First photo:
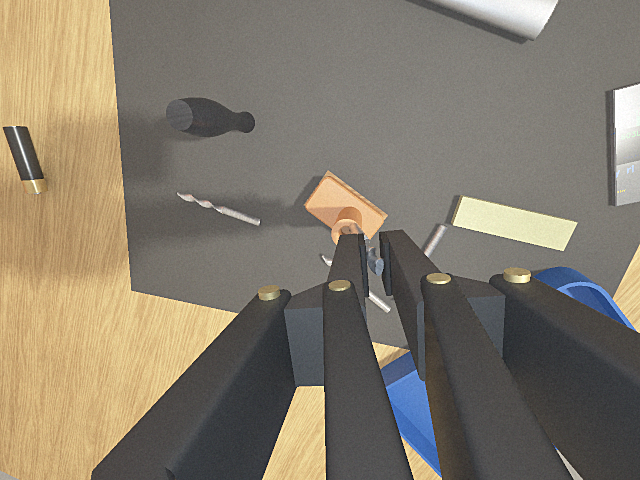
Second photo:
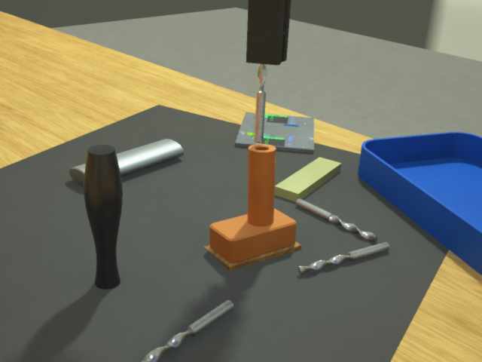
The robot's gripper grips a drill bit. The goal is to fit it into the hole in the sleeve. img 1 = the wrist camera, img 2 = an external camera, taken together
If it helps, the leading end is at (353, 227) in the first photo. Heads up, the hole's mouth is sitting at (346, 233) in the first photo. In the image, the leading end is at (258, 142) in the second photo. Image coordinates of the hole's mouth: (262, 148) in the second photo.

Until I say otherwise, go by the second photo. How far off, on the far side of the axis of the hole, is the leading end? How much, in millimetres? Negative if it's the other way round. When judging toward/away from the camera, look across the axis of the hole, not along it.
4.9

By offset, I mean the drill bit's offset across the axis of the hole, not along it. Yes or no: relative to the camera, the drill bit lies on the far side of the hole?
Yes

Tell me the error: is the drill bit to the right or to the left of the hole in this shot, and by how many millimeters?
To the left, 2.3 millimeters

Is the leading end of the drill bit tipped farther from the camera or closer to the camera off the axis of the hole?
Closer

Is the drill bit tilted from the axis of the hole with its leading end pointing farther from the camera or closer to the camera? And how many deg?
Closer, 8 deg

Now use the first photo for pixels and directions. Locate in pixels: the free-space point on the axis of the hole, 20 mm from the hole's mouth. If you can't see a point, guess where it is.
(344, 243)

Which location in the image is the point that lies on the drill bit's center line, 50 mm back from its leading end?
(370, 253)

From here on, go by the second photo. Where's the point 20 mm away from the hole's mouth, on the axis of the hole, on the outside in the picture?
(262, 114)

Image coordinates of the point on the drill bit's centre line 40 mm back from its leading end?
(262, 73)

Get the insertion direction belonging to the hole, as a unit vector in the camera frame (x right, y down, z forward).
[-0.01, 0.93, 0.36]

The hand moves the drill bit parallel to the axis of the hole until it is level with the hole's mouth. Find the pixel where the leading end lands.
(258, 145)

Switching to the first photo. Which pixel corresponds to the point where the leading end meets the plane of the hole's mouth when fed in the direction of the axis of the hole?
(354, 227)

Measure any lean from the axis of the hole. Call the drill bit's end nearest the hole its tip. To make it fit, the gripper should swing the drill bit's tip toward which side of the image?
Right

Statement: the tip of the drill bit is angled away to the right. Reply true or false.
false
